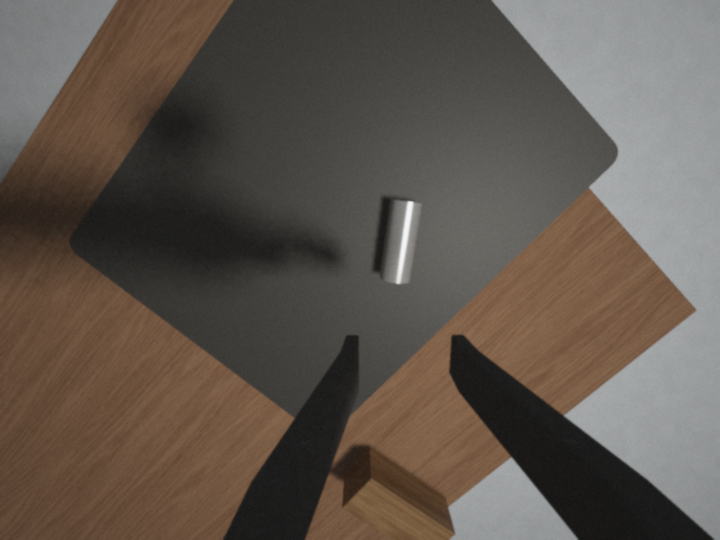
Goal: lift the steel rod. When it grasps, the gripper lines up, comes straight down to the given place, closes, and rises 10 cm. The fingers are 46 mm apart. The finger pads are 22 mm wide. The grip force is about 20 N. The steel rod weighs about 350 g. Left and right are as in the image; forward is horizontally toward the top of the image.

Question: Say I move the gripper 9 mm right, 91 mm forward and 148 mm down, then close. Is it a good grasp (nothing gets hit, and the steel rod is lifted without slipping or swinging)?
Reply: No.

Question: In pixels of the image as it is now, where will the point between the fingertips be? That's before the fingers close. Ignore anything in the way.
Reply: [396, 176]
